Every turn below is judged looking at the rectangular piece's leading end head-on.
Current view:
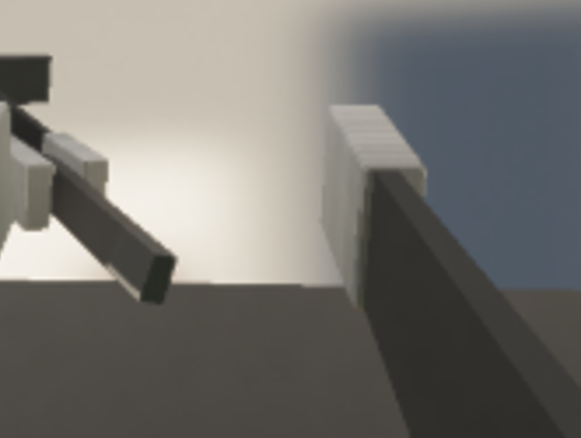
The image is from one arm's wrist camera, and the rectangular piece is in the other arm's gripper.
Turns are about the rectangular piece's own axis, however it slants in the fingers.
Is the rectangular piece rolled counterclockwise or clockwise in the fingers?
Clockwise
